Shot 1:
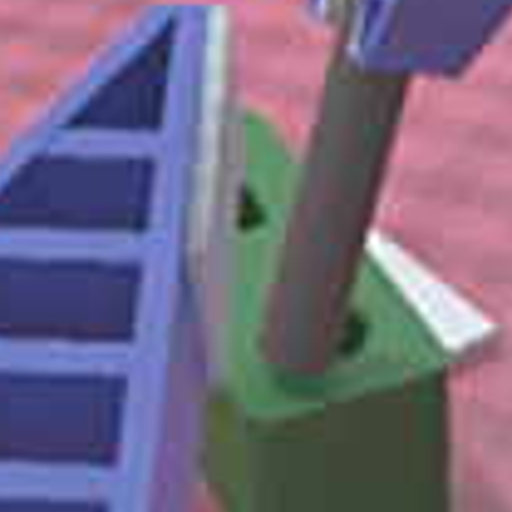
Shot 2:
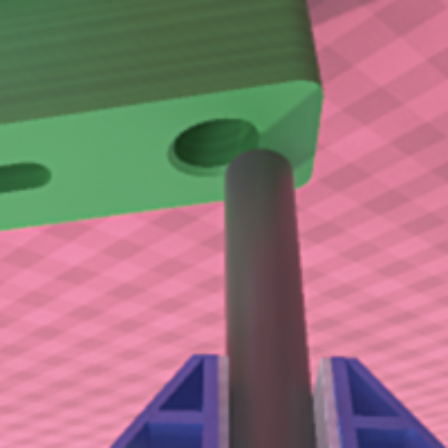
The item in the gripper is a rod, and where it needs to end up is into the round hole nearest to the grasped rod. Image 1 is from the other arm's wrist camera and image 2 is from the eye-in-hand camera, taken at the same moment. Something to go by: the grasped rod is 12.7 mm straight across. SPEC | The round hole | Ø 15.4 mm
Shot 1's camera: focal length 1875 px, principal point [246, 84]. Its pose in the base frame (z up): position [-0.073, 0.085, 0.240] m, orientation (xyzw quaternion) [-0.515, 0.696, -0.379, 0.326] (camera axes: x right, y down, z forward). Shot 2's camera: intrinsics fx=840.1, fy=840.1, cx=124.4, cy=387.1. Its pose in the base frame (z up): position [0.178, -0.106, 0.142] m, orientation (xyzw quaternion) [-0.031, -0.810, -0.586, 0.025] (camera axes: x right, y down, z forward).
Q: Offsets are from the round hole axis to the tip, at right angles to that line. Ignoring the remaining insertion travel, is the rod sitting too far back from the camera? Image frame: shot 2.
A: Yes.

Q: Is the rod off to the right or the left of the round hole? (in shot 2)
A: It's off to the right.

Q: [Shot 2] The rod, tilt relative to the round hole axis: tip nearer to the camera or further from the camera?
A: Further

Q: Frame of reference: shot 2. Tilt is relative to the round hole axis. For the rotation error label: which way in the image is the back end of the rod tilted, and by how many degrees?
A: Left, 4°

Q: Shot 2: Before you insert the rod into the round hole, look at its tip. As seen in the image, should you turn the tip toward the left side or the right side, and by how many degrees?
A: The left side, 4 degrees

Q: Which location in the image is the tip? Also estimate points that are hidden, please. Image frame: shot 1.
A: [294, 353]

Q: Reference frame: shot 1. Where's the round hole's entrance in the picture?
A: [320, 327]

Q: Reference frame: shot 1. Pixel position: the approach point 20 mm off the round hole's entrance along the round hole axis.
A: [314, 222]

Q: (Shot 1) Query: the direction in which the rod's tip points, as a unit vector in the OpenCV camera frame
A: [-0.23, 0.93, 0.29]

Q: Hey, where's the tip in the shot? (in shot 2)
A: [258, 177]

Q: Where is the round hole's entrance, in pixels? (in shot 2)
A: [217, 149]

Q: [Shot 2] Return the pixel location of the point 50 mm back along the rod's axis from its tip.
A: [268, 392]

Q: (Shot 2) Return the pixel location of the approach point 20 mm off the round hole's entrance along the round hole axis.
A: [230, 250]

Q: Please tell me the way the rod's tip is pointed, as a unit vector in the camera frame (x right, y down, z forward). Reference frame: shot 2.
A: [0.07, -0.79, 0.61]

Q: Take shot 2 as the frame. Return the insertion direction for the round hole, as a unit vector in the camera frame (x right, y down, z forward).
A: [-0.08, -0.95, 0.31]

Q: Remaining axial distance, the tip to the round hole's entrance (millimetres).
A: 2.5 mm

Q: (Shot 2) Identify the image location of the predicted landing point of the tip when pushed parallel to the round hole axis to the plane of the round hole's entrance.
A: [256, 166]

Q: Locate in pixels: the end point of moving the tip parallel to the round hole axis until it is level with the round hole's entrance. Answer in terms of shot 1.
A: [295, 365]

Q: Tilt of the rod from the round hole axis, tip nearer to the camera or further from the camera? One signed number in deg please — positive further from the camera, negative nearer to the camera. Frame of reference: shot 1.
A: -13

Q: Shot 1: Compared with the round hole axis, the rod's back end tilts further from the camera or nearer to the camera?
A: Further

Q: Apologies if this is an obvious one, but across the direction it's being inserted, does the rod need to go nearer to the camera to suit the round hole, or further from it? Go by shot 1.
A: further

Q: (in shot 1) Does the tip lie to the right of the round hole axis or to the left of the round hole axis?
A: Left
